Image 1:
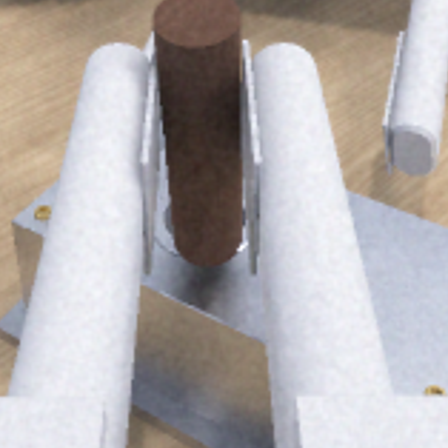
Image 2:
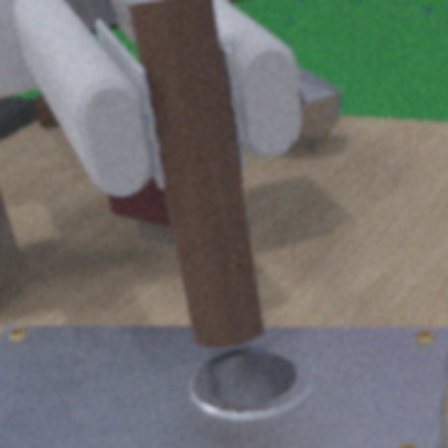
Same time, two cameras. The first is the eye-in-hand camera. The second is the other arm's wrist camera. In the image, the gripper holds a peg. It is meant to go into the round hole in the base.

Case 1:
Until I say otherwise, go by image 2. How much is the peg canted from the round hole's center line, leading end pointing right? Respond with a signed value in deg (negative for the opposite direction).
1
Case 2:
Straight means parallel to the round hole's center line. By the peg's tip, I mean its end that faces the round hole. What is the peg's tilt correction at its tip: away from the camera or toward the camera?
The tip needs 11° away from the camera.
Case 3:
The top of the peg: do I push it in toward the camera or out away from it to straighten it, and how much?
In toward the camera, 11 degrees
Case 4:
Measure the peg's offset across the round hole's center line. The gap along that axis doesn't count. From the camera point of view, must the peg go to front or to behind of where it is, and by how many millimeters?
To front, 11 mm
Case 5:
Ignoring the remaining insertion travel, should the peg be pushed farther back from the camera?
No.
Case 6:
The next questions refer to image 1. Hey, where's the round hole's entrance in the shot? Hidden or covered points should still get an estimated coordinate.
(204, 216)
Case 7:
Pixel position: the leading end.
(207, 236)
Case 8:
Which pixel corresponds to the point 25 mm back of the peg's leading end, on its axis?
(204, 165)
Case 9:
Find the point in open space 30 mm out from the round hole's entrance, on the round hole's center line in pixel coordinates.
(204, 115)
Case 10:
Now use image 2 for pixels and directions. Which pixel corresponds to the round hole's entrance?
(251, 377)
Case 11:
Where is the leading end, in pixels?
(229, 334)
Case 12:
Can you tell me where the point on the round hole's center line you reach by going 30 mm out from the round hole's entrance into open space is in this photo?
(233, 247)
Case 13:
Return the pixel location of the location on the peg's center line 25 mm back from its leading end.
(209, 219)
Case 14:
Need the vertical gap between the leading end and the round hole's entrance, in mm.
5
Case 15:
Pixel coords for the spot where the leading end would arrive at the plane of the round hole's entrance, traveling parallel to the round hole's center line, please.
(231, 353)
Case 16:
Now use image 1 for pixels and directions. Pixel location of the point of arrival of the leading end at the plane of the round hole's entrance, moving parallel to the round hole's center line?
(208, 252)
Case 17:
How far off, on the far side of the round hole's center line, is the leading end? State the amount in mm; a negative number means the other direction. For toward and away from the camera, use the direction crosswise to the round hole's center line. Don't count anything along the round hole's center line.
-12
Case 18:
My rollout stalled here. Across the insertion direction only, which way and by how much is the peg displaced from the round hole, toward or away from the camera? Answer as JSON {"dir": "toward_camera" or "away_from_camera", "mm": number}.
{"dir": "toward_camera", "mm": 12}
